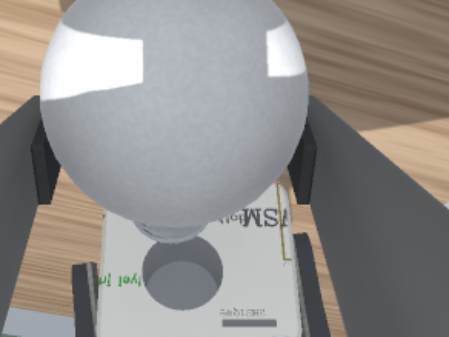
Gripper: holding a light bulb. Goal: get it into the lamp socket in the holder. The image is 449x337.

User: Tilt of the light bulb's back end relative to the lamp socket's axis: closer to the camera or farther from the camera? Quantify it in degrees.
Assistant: Closer, 2 deg

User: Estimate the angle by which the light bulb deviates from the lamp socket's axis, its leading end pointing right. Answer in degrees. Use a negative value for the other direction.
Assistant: -1

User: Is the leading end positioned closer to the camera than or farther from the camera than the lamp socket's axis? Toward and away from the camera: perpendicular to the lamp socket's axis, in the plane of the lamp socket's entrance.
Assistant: Farther

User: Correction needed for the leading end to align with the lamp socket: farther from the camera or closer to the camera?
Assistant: Closer

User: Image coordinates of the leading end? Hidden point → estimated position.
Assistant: (170, 205)

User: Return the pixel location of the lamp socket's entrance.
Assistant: (182, 270)

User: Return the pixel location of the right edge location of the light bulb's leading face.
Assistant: (209, 206)

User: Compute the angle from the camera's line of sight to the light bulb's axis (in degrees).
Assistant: 24 deg

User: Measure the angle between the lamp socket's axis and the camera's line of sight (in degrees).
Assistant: 21 deg

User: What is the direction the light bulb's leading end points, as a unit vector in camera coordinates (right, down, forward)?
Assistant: [-0.03, 0.48, 0.88]

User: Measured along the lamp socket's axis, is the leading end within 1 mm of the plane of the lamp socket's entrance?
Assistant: No

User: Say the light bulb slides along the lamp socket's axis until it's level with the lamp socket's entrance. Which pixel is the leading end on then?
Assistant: (171, 245)

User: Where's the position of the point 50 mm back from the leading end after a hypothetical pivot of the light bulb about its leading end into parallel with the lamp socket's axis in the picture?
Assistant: (168, 35)

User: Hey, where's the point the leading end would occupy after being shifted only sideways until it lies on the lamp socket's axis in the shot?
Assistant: (183, 233)
